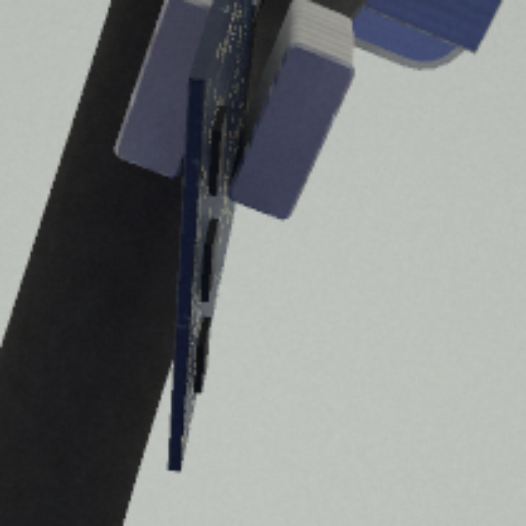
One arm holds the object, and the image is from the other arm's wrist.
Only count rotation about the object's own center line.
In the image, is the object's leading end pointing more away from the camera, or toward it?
Toward
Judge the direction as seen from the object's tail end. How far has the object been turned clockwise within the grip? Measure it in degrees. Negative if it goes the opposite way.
16
